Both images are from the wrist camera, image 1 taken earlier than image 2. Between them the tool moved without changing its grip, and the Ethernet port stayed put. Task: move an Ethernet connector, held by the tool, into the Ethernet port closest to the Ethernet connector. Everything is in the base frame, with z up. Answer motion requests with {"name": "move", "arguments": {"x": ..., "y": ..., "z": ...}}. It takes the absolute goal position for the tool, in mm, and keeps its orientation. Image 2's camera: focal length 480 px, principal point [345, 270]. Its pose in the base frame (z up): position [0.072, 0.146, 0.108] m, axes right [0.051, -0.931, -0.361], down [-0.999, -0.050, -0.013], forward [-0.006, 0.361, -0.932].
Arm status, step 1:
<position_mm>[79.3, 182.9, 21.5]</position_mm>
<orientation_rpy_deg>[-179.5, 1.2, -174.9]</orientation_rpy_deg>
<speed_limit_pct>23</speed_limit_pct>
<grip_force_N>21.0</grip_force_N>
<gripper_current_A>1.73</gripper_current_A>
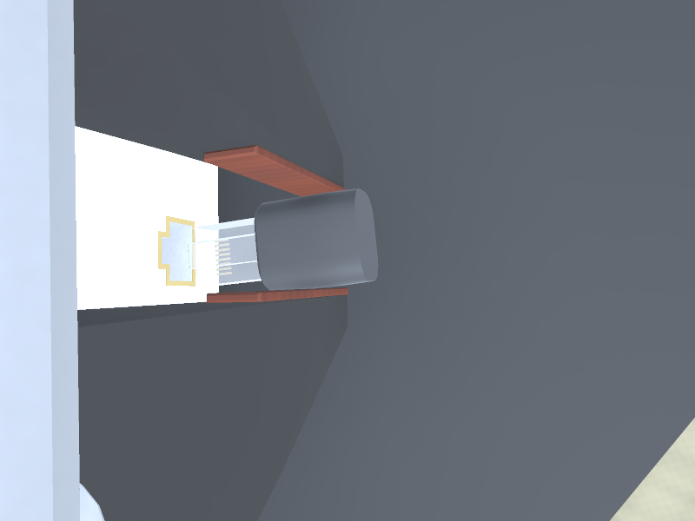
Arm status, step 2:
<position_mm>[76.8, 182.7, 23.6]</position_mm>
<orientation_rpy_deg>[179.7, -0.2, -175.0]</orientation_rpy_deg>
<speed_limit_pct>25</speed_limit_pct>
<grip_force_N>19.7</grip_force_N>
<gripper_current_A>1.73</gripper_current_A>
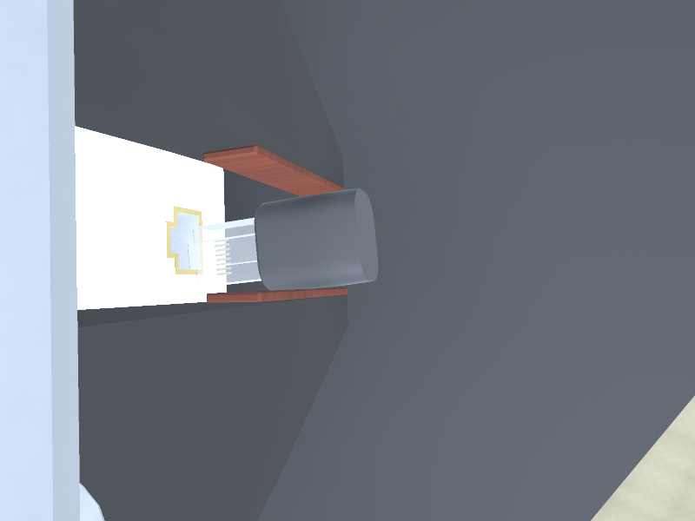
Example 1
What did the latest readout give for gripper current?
1.73 A
